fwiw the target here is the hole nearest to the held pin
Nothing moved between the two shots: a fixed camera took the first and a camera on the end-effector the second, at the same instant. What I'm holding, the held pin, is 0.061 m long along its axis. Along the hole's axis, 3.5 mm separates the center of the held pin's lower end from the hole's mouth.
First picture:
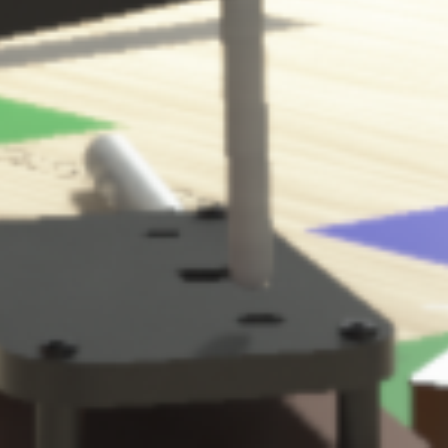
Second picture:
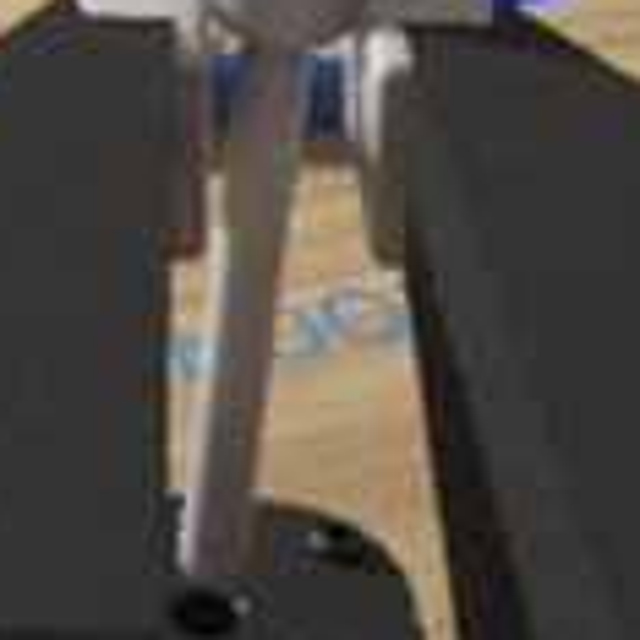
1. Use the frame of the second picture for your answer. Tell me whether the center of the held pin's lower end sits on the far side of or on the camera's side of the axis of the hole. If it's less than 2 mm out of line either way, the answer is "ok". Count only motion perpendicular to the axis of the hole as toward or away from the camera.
ok
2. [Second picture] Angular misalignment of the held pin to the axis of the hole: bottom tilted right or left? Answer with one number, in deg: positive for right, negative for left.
-4
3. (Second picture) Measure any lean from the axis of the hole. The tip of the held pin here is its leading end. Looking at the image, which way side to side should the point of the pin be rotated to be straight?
Right
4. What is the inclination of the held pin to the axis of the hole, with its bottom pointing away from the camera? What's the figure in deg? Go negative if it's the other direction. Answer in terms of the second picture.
+3
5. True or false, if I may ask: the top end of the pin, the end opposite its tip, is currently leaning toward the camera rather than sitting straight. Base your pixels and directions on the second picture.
True
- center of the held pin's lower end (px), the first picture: (252, 289)
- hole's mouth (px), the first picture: (260, 319)
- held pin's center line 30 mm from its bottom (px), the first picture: (242, 22)
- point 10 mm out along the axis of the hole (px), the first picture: (259, 229)
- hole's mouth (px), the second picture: (205, 613)
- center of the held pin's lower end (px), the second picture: (210, 580)
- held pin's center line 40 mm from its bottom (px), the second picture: (270, 90)
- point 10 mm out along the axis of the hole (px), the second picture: (211, 493)
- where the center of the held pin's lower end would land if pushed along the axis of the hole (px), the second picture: (208, 621)
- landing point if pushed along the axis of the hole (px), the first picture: (252, 320)
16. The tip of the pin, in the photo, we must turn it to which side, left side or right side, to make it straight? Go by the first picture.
left
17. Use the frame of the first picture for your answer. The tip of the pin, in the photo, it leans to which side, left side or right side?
right
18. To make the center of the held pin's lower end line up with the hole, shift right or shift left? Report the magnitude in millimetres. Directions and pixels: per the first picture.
right, 1 mm
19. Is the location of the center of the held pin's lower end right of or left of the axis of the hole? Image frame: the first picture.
left
